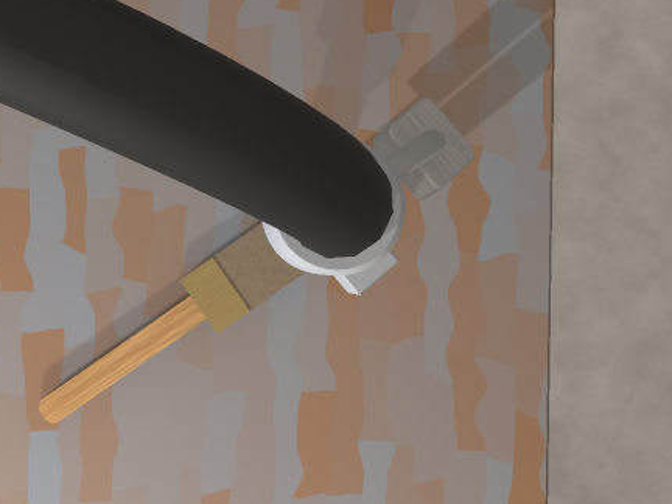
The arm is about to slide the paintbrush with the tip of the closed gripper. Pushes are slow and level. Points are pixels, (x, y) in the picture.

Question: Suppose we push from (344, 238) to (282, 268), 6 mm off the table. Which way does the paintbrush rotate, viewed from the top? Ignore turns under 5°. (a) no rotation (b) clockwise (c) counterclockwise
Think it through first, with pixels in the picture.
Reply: In the picture, it goes mostly left.
The center of mass is at (189, 312).
The push's line passes through the center of mass.
Pushing left, through the center of mass, slides it with almost no turn.
Answer: a
